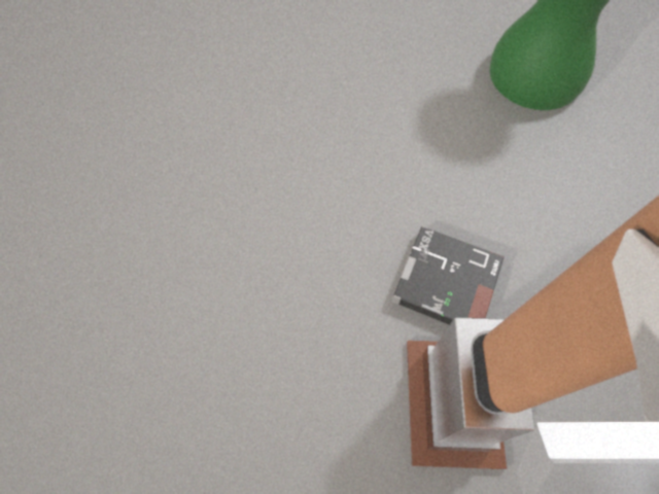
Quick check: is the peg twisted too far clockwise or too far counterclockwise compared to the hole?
counterclockwise
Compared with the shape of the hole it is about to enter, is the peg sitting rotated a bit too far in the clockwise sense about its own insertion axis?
No
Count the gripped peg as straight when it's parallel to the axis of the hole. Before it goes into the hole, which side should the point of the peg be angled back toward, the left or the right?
It should be angled back toward the right.
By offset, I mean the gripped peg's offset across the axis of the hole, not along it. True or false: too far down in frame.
True
